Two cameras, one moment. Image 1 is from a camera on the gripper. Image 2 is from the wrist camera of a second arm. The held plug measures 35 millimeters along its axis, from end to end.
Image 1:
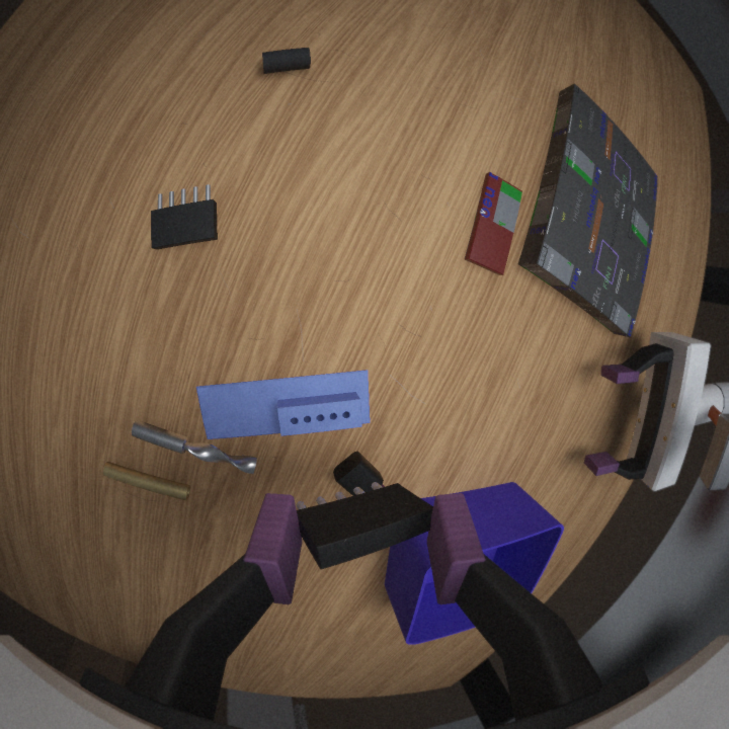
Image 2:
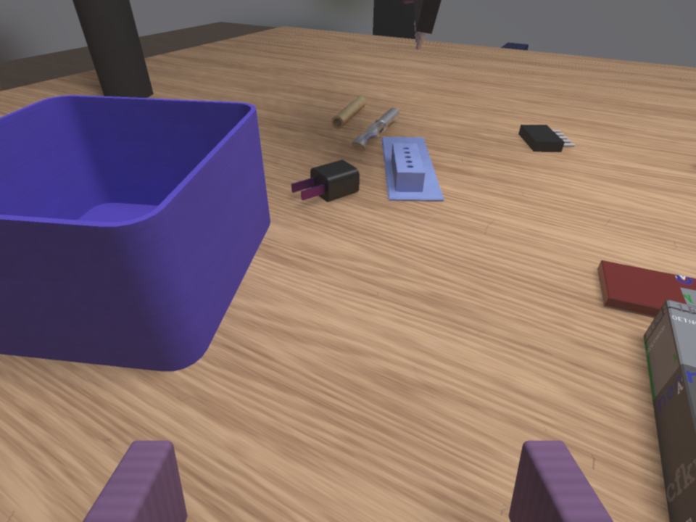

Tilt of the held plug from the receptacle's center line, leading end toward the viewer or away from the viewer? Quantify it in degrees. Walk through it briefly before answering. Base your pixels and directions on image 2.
If it were straight, the held plug would be seen about 81° from end-on
It's seen about 68° from end-on
Its rear end leans 81 - 68 = 13° toward the viewer, so its leading end points away from the viewer
So: 13 deg away
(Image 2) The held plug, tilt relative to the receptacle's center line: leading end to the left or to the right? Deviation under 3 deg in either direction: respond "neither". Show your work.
Leading end at (417, 36)
10 mm back along its center line: (421, 18)
If it were straight, that would be at (419, 17)
The difference has a component of 2.9 px to the right
At about 1.72 px/mm, that's 2.9 / 1.72 = 1.7 mm
Its rear end leans asin(1.7 / 10) = 10° that way, so its leading end points to the left
So: left
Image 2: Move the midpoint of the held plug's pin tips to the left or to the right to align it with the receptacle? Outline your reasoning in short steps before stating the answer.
Leading end at (417, 36), receptacle at (407, 156)
Gap along the axis ≈ 76.9 mm
Pushed straight in, it lands at (405, 156)
Its miss has a component of 1.8 px to the left
Scale that way ≈ 1.4 px/mm
Offset = 1.8 / 1.4 = 1.3 mm
So: right
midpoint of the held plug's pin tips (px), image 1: (338, 495)
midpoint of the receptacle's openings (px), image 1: (320, 418)
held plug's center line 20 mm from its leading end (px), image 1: (360, 518)
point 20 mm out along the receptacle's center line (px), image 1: (323, 432)
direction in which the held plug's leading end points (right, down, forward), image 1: [-0.44, -0.06, 0.89]
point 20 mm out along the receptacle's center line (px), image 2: (410, 129)
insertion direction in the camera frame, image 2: [0.00, 0.79, 0.61]
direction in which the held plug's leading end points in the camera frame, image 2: [-0.14, 0.61, 0.78]
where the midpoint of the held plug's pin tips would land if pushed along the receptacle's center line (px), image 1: (320, 420)
